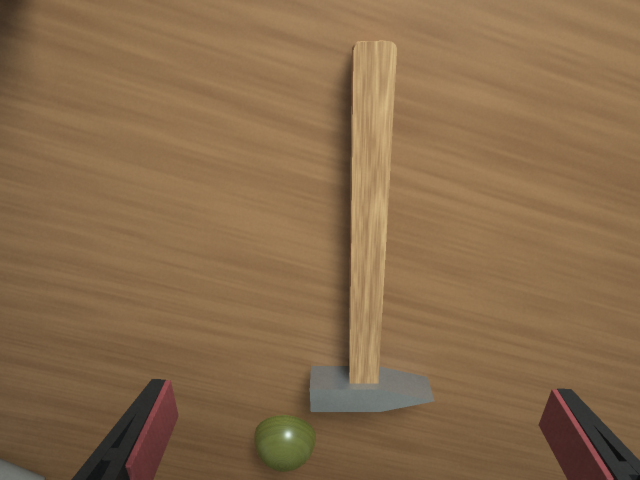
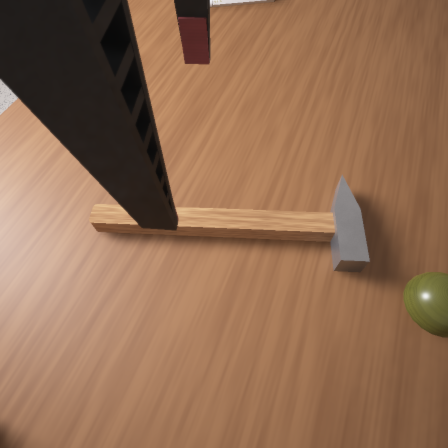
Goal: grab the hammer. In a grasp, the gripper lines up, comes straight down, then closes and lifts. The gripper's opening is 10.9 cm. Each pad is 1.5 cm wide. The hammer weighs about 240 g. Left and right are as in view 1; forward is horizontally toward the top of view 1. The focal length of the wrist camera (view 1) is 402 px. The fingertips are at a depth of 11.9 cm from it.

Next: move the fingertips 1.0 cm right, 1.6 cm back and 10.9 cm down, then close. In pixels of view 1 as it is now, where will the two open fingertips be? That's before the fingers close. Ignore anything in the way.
[265, 261] and [462, 265]

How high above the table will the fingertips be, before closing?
1.3 cm

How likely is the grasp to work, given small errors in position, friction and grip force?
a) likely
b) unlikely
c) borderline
c
